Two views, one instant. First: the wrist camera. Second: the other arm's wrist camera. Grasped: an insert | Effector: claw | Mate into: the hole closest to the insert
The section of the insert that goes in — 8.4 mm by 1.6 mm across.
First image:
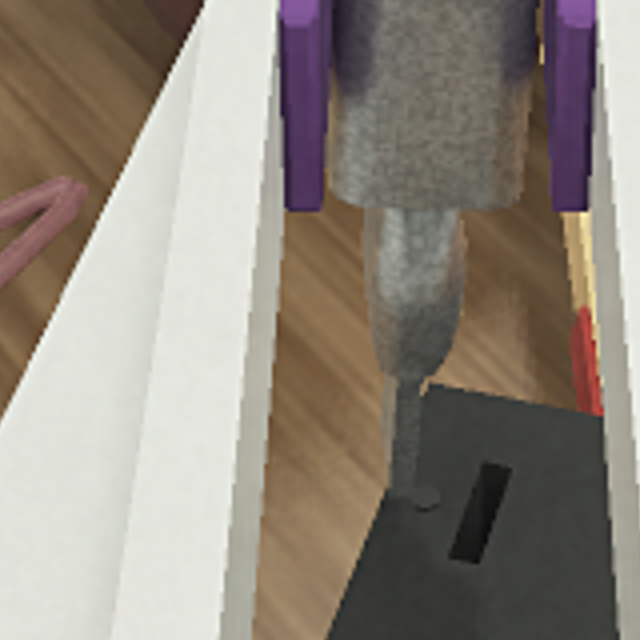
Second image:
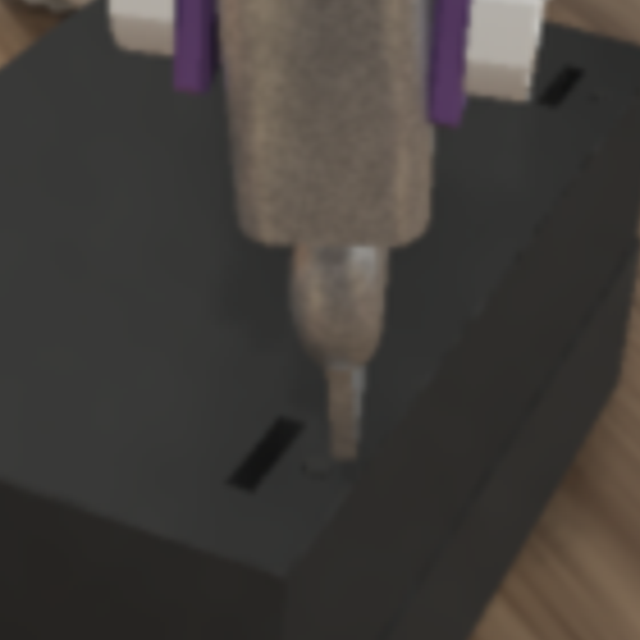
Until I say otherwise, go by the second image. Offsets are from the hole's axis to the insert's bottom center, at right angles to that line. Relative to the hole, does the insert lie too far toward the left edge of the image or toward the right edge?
It lies too far toward the right edge.
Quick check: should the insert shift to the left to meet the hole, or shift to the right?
It should shift to the left.
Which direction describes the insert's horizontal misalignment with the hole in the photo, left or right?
Right
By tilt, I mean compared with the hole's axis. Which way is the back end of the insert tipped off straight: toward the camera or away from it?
The back end is tipped toward the camera.
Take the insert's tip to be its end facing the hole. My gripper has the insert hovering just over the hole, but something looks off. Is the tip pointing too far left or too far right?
Too far right.
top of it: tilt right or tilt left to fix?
right
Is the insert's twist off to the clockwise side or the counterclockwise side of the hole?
counterclockwise
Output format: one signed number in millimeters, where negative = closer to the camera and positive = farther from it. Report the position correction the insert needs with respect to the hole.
0.9
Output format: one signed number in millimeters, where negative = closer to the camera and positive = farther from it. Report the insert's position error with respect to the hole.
-0.9
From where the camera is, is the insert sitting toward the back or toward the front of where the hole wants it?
front
